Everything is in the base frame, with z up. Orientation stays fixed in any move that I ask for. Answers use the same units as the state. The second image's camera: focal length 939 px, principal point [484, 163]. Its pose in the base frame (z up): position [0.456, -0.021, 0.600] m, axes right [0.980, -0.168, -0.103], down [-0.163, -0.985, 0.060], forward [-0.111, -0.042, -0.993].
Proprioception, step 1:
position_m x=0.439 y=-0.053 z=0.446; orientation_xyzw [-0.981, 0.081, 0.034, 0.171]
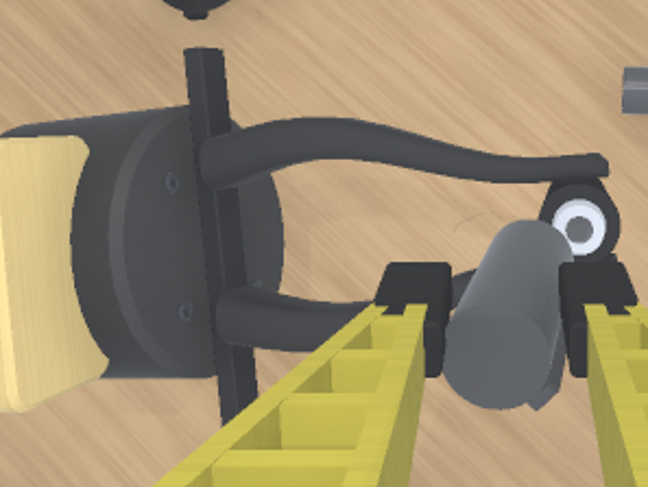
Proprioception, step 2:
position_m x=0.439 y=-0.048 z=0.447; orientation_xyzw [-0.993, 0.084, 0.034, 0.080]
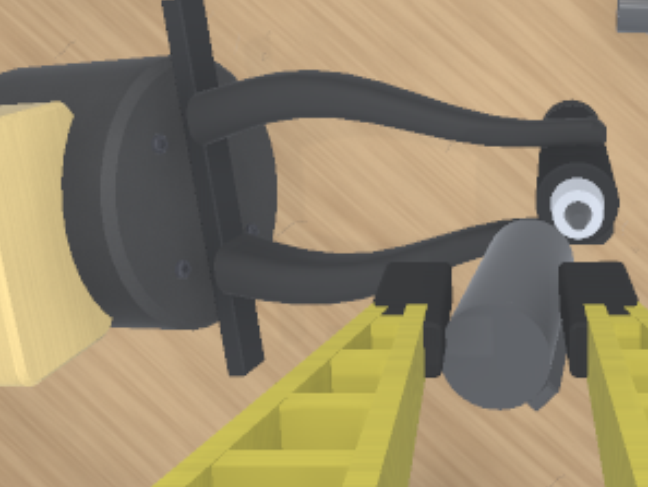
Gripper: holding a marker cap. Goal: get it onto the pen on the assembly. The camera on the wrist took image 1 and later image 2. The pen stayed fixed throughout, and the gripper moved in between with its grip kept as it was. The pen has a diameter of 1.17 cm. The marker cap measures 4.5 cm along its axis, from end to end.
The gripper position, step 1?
x=0.439 y=-0.053 z=0.446

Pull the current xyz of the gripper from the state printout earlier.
x=0.439 y=-0.048 z=0.447

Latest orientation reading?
[-0.993, 0.084, 0.034, 0.080]
